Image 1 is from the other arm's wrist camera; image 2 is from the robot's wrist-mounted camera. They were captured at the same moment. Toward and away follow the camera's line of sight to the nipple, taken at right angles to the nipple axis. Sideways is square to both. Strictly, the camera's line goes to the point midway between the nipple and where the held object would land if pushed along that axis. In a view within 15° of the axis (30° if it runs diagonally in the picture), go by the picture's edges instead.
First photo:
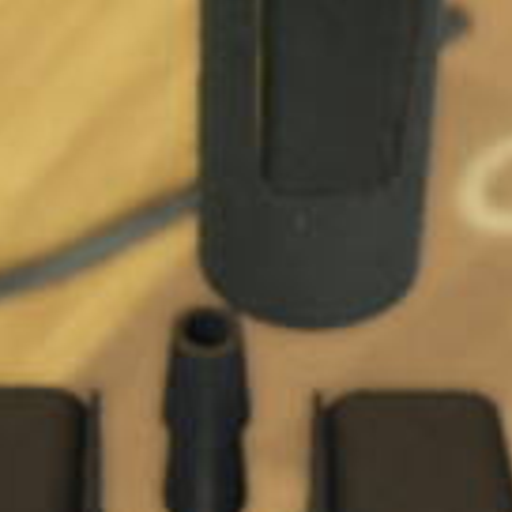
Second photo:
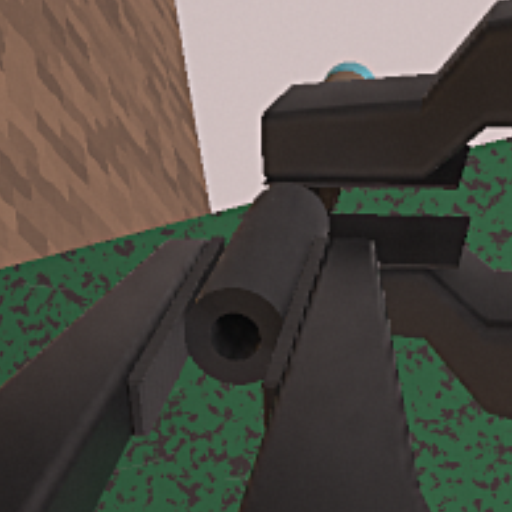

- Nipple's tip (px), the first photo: [206, 330]
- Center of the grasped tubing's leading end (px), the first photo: [308, 256]
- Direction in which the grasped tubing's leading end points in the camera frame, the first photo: [-0.01, 0.67, 0.74]
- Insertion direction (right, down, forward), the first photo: [-0.01, 0.67, 0.75]
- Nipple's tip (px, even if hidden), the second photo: [281, 240]
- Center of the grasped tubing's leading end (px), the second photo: [288, 222]
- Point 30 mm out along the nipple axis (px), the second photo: [244, 324]
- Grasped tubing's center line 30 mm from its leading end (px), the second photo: [248, 308]
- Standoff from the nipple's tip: 0.0069 m
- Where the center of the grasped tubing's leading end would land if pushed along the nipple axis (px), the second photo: [295, 206]
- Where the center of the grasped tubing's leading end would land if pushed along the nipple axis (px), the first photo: [303, 361]
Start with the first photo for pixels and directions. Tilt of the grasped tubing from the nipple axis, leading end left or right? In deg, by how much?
0°
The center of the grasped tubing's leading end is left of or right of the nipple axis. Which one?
Right
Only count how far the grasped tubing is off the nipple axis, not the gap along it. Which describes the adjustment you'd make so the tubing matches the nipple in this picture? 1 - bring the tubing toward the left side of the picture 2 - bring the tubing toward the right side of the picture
1
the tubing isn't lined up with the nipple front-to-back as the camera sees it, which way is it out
forward, toward the camera
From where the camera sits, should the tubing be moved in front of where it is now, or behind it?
behind
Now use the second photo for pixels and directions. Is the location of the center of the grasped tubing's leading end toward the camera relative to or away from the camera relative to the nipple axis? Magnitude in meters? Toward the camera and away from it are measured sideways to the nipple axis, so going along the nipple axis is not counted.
Toward, 0.0050 m
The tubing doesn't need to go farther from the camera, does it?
Yes, it does.
